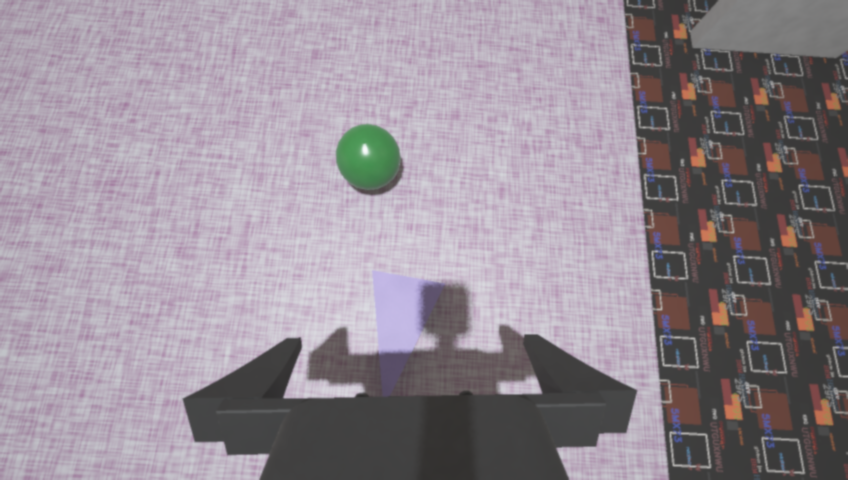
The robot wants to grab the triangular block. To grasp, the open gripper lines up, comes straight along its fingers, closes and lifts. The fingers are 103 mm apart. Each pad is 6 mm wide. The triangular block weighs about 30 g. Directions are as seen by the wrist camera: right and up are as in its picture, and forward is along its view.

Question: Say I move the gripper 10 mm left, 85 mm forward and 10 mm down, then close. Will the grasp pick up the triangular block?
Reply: Yes

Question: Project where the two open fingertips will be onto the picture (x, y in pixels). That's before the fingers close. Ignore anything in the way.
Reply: (328, 321) and (476, 319)

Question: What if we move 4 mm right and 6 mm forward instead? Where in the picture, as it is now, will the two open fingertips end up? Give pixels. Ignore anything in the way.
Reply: (315, 338) and (529, 335)

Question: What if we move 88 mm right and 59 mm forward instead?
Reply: (475, 315) and (638, 313)

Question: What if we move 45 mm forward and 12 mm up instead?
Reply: (327, 299) and (503, 297)

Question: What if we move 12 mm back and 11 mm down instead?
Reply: (292, 374) and (531, 370)

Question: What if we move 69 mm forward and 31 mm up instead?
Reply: (337, 264) and (495, 263)

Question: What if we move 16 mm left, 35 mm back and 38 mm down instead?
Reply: (228, 471) and (506, 464)

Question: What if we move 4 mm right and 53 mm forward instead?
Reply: (337, 317) and (506, 315)

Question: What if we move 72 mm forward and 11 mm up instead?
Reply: (338, 295) and (494, 293)
